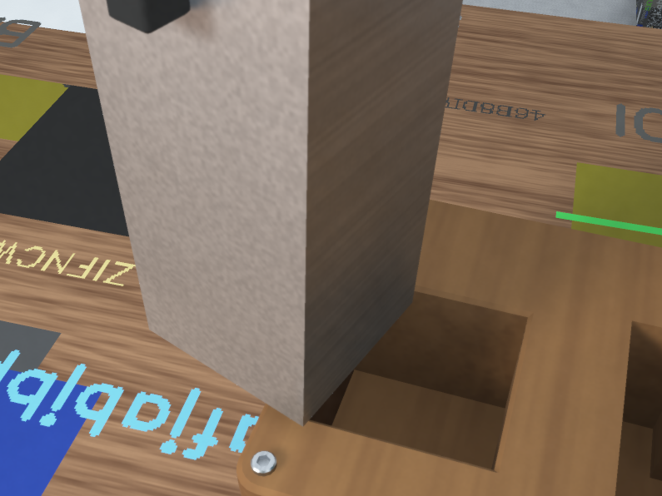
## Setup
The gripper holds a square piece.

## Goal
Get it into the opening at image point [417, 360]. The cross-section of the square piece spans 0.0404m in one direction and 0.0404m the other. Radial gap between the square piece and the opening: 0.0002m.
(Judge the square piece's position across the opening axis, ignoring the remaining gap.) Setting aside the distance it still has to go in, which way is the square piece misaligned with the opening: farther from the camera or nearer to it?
Farther
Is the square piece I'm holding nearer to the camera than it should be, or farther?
It's farther than it should be.
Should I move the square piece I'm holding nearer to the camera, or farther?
I should move it nearer.
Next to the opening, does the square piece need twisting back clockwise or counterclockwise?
counterclockwise
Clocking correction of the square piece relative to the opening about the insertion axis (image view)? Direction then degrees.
CCW 17 deg
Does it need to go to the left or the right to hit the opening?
right
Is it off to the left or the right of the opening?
left
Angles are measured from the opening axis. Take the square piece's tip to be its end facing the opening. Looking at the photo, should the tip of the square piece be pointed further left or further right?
It should be pointed further right.
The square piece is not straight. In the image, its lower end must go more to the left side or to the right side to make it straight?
right
